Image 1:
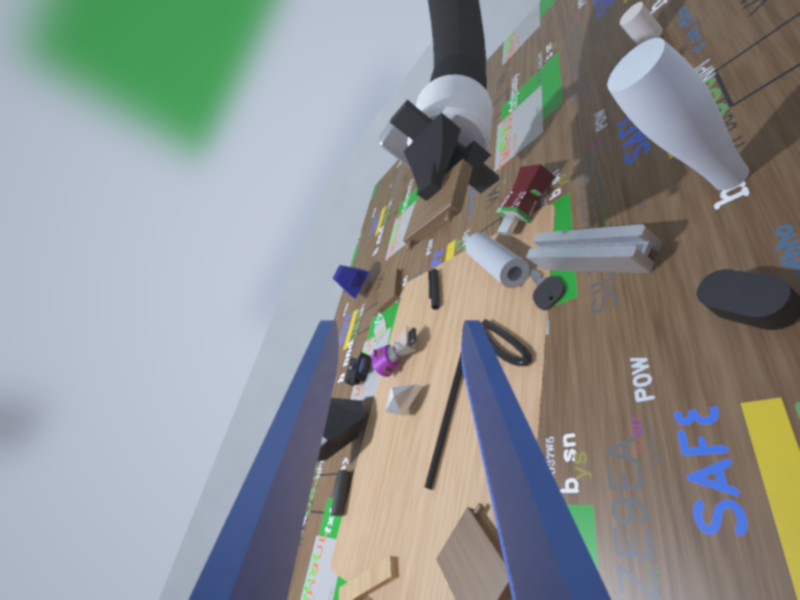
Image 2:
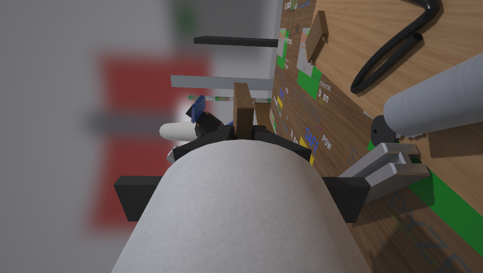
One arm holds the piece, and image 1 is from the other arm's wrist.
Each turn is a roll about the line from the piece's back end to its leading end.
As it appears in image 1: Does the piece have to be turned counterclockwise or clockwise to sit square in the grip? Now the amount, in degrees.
2 degrees clockwise
